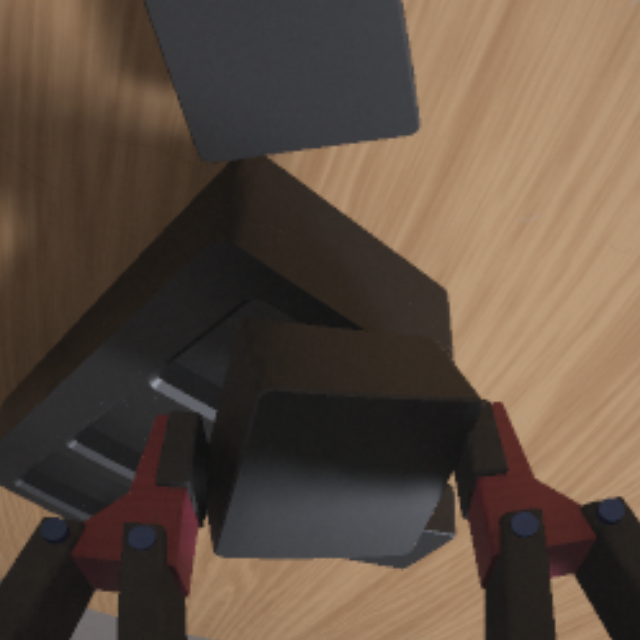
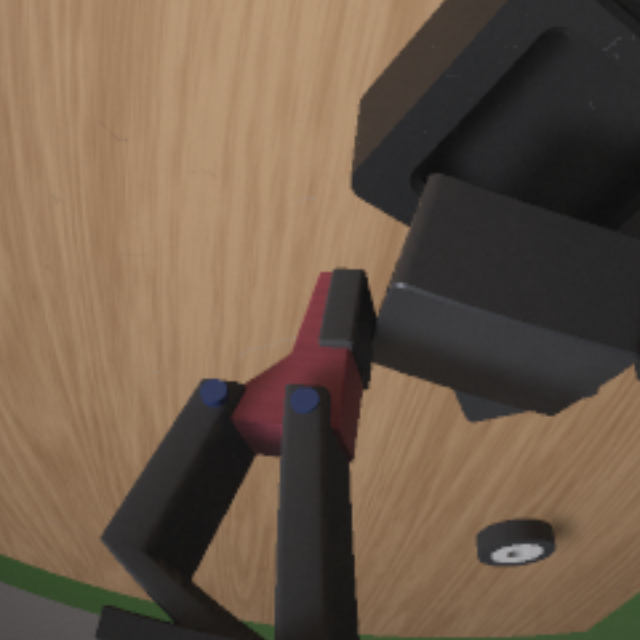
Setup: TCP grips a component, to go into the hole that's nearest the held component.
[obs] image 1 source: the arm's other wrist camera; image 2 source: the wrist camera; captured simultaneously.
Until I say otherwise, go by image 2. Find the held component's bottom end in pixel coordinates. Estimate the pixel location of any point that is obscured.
[512, 259]
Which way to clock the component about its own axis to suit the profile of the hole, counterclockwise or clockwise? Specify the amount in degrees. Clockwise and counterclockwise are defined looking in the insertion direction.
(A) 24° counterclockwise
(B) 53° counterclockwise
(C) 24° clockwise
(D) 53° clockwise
C
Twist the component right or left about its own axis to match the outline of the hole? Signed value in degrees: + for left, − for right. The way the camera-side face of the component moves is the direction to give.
-24
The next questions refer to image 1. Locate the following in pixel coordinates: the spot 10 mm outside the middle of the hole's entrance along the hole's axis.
[266, 425]
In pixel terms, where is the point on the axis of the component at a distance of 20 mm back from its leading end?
[344, 479]
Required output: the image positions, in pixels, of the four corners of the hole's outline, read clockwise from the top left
[151, 382], [255, 302], [401, 391], [285, 453]
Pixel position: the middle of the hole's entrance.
[272, 389]
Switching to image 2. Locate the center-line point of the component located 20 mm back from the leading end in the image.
[489, 353]
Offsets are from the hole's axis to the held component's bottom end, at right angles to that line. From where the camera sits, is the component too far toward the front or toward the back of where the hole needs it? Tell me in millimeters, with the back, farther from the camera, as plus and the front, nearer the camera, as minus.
+8.8 mm
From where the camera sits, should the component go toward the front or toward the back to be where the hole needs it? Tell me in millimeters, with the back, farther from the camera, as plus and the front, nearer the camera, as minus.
-8.8 mm
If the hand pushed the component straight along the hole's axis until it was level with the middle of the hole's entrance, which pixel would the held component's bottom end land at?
[503, 215]
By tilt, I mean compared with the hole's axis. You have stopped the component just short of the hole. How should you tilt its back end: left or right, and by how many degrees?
Right, 22°
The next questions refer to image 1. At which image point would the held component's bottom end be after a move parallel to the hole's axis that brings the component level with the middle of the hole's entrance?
[322, 361]
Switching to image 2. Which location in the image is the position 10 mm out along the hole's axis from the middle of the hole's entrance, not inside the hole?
[571, 194]
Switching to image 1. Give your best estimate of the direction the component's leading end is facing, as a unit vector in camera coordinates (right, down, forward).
[-0.21, -0.29, 0.93]
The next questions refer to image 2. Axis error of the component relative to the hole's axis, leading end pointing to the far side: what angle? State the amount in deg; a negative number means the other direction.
-13
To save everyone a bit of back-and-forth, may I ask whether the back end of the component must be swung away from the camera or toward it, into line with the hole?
Toward
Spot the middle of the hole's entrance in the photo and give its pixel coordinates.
[561, 165]
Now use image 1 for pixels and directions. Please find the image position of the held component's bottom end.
[317, 413]
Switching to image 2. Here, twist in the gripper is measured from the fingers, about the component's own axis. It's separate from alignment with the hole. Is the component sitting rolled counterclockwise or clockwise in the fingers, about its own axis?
Clockwise
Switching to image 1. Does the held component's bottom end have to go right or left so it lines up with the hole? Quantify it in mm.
Left, 10.3 mm
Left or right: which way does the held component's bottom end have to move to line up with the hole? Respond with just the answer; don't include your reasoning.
Left
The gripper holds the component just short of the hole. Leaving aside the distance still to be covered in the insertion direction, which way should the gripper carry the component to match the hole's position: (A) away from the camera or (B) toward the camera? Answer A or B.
A
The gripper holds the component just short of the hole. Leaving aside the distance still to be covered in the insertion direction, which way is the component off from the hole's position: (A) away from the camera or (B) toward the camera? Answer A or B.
B
